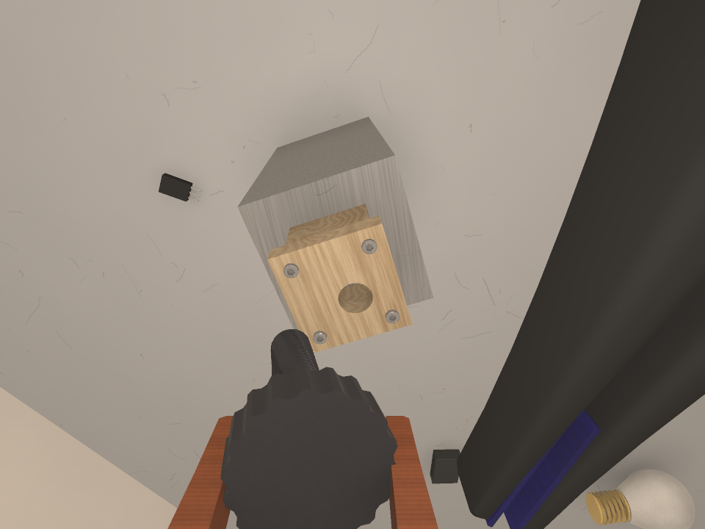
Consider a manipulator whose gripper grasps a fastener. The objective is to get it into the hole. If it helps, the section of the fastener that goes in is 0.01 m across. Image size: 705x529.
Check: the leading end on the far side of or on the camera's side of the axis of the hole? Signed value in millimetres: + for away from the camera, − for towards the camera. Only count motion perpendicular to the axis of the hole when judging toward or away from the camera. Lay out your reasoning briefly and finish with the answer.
Leading end at (290, 347), hole at (355, 298)
Gap along the axis ≈ 28.3 mm
Pushed straight in, it lands at (298, 291)
Its miss has a component of 6.1 px towards the camera
Scale that way ≈ 2.79 px/mm
Offset = 6.1 / 2.79 = 2.2 mm
=> -2.2
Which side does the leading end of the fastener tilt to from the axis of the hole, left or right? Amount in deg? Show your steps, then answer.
Leading end at (290, 347)
30 mm back along its center line: (301, 405)
If it were straight, that would be at (275, 447)
The difference has a component of 25.7 px right
At about 5.58 px/mm, that's 25.7 / 5.58 = 4.6 mm
Its back end leans asin(4.6 / 30) = 9° that way, so its leading end points left
=> left, 9 deg
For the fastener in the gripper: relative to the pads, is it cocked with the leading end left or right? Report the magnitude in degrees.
left, 12 deg
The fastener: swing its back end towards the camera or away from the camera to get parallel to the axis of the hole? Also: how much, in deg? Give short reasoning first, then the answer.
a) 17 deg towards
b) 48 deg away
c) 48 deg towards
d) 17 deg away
Leading end at (290, 347)
30 mm back along its center line: (301, 405)
If it were straight, that would be at (275, 447)
The difference has a component of 35.1 px towards the camera
At about 4.07 px/mm, that's 35.1 / 4.07 = 8.6 mm
Its back end leans asin(8.6 / 30) = 17° that way, so its leading end points away from the camera
=> d
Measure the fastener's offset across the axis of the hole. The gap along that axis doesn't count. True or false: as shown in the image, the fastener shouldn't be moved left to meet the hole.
True
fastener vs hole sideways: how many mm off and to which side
17.6 mm, left
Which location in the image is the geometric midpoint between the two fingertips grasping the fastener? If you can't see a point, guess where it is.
(315, 426)
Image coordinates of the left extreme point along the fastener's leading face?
(270, 348)
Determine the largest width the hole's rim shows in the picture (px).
35 px
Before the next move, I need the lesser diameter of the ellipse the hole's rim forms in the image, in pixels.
30 px
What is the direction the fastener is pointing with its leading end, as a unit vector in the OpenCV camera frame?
[-0.21, -0.15, 0.97]
